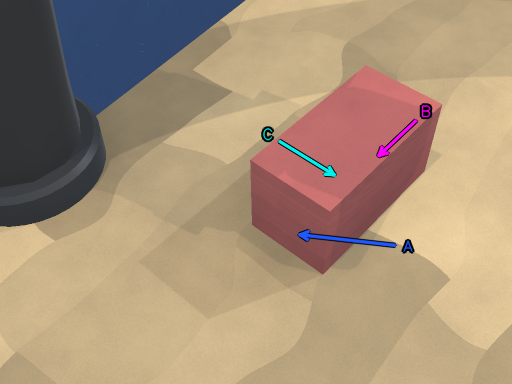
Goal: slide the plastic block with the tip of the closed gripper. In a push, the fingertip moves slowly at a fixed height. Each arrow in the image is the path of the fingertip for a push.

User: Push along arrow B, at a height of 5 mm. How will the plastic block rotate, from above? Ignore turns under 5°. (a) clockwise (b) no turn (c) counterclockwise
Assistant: b
